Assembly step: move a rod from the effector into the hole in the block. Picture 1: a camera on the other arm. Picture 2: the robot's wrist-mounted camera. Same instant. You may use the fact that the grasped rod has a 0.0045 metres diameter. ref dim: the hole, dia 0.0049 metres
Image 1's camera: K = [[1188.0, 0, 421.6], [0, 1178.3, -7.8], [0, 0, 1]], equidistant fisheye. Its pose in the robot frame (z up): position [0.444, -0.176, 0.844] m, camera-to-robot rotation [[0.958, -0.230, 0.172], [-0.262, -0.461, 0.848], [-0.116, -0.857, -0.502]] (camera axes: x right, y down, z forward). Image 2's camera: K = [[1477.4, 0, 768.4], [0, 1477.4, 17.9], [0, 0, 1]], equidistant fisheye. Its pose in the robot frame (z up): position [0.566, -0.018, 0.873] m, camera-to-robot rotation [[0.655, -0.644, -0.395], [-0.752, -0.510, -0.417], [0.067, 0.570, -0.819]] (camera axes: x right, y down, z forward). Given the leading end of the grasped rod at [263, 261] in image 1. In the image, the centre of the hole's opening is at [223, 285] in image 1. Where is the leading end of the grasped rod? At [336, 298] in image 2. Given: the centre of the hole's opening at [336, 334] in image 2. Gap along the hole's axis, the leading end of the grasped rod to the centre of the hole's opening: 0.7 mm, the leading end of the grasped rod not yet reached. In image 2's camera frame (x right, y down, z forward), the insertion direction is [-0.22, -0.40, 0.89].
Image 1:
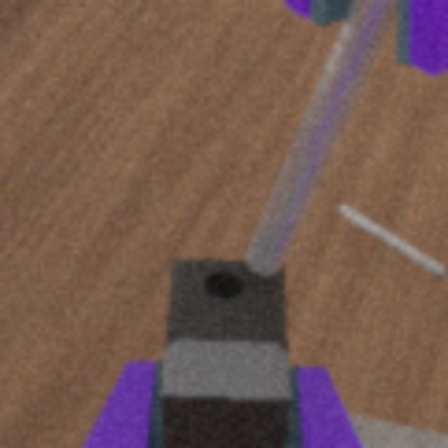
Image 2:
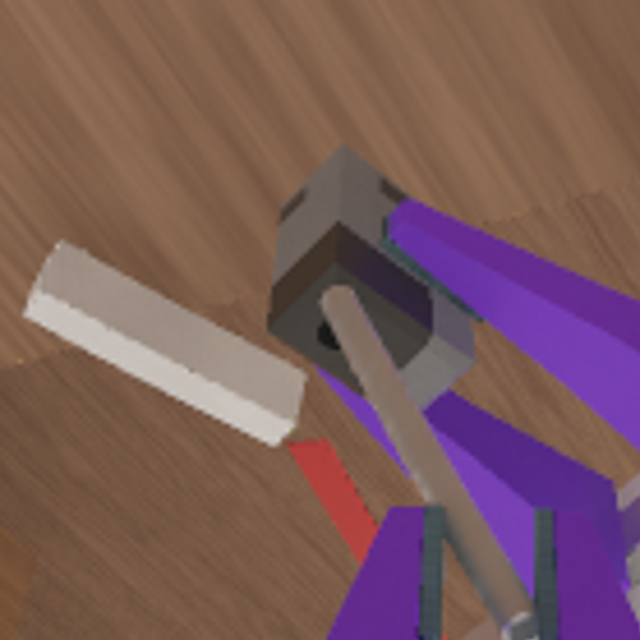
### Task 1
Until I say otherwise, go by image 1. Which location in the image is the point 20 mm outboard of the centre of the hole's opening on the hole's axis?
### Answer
[227, 148]

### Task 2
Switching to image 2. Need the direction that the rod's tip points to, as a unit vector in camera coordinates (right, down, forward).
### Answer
[-0.52, -0.40, 0.76]

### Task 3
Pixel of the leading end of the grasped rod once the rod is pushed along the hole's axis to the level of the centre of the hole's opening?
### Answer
[336, 294]

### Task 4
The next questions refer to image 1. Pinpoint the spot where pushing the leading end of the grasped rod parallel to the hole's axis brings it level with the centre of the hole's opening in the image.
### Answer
[263, 266]

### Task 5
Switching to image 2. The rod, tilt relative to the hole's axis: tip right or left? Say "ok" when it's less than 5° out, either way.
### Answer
left

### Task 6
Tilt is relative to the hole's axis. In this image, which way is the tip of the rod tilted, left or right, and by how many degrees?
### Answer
Left, 18.7 degrees

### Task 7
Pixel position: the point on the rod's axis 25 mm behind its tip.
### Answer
[405, 423]

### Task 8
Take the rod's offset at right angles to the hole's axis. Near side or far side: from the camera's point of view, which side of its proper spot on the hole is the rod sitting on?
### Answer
Near side
